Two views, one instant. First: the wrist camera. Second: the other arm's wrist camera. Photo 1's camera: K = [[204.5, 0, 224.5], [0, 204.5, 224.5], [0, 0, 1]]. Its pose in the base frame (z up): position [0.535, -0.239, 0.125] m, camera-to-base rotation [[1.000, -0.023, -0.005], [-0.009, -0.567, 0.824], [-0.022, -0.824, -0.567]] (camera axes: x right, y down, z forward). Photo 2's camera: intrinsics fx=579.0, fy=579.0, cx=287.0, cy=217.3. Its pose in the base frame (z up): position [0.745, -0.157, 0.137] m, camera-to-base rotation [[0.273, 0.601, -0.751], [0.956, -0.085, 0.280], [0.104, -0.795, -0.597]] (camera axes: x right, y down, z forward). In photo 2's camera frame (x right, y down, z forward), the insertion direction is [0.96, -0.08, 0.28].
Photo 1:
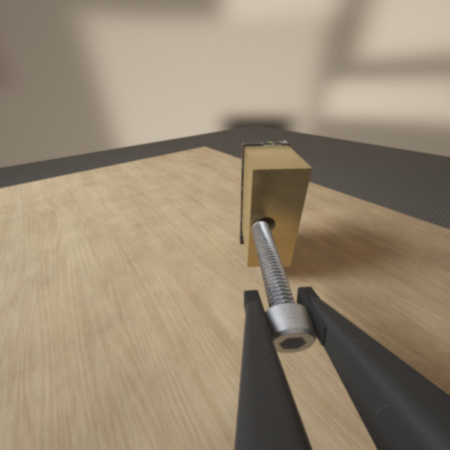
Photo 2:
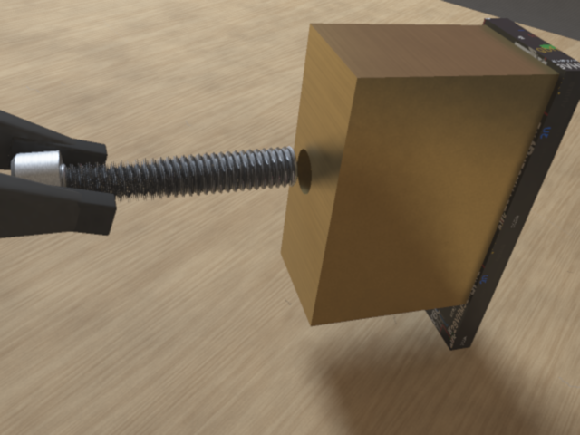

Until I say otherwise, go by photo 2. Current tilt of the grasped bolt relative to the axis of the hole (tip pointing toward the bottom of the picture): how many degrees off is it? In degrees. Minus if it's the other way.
-1
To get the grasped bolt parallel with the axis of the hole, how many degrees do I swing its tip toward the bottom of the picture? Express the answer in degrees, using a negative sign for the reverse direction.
1
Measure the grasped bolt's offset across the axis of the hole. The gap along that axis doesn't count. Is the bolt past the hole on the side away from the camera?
Yes
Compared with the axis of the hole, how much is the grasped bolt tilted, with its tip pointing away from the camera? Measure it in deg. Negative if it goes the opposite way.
0
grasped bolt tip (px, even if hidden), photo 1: (260, 227)
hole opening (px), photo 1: (265, 225)
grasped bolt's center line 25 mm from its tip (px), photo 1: (265, 246)
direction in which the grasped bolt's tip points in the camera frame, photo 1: [-0.02, -0.58, 0.81]
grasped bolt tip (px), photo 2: (291, 166)
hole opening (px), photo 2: (304, 171)
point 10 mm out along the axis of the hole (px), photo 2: (278, 173)
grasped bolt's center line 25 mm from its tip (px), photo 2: (228, 171)
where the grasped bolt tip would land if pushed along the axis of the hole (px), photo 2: (299, 165)
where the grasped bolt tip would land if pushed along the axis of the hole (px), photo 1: (259, 225)
